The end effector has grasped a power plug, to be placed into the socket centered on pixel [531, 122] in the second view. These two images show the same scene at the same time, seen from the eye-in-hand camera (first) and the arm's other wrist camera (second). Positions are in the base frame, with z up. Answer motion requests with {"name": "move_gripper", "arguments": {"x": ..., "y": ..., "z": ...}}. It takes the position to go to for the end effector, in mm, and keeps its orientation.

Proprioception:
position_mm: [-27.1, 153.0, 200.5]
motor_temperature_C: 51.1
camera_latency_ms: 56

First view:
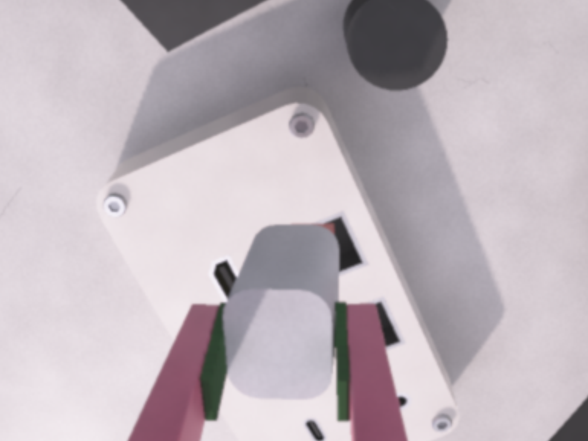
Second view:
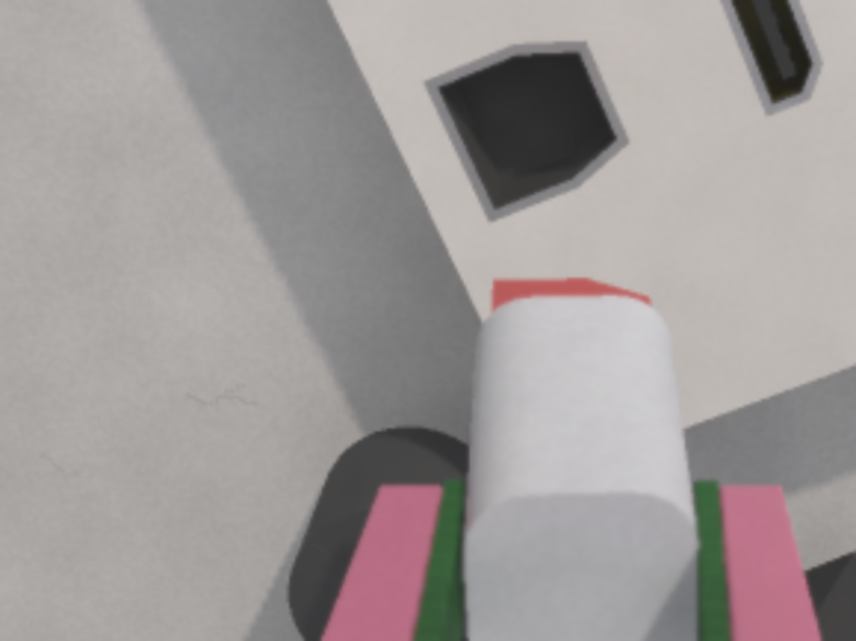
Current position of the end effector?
[-27.1, 153.0, 200.5]
